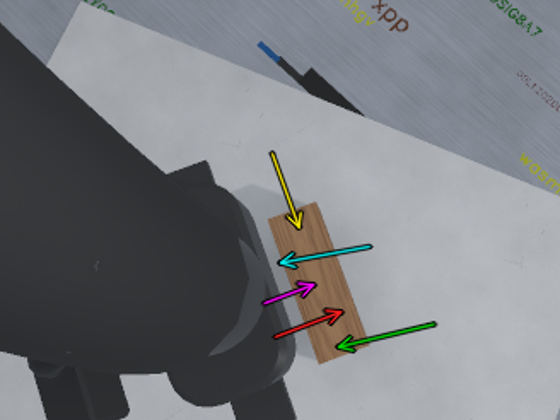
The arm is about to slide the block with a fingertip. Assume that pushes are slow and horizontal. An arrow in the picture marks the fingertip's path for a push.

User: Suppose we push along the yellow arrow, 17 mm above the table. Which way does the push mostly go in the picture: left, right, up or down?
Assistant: down

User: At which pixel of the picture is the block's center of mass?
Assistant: (319, 282)

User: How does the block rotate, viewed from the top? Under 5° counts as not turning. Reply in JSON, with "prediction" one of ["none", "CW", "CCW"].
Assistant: {"prediction": "none"}
